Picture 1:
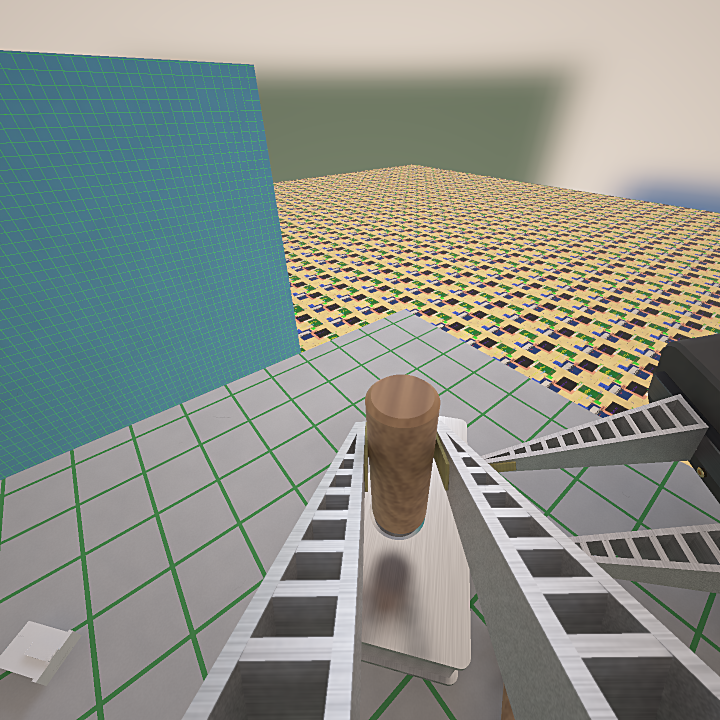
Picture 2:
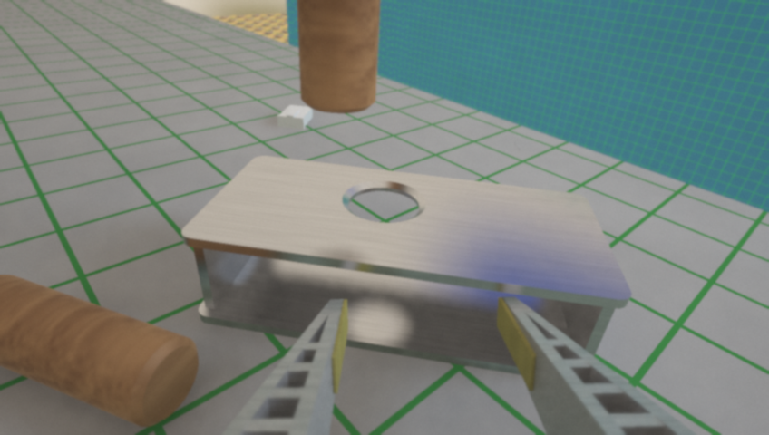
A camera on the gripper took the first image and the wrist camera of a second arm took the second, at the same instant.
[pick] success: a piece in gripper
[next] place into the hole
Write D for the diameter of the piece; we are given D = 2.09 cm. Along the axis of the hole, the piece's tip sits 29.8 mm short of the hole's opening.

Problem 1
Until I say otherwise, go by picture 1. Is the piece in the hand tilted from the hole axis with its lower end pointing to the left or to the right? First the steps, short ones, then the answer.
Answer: Lower end at (399, 508)
50 mm back along its center line: (401, 421)
If it were straight, that would be at (407, 421)
The difference has a component of 5.8 px to the left
At about 3.4 px/mm, that's 5.8 / 3.4 = 1.7 mm
Its upper end leans asin(1.7 / 50) = 2° that way, so its lower end points to the right
=> right
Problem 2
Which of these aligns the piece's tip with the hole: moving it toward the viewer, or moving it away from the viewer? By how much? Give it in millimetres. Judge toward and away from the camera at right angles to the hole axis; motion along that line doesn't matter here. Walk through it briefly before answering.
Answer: Picture 1: lower end at (399, 508), hole at (397, 511)
Picture 2: lower end at (338, 104), hole at (384, 200)
Let g be the gap along the axis, d the offset away from picture 1's camera, and s the offset to the right in picture 1
s ≈ 0.6 mm
In picture 1 it looks 1.1 mm out along the axis: 0.47 g + 0.88 d = 1.1
In picture 2 it looks 26.2 mm out along the axis: 0.87 g - 0.03 d - 0.49 s = 26.2
Solving: g = 29.9 mm, d = -14.7 mm
=> 14.7 mm away
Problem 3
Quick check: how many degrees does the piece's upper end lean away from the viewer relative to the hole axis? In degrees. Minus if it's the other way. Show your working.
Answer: If it were straight, the piece would be seen about 28° from end-on
It's seen about 28° from end-on
Its upper end leans 28 - 28 = 0°
=> 0
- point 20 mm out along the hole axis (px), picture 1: (399, 488)
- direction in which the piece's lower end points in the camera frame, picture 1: [0.04, 0.79, 0.61]
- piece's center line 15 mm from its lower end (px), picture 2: (338, 48)
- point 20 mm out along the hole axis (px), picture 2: (388, 140)
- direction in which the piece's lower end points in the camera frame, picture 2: [-0.05, 0.87, 0.50]
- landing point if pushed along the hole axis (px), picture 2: (338, 196)
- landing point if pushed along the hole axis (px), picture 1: (395, 543)
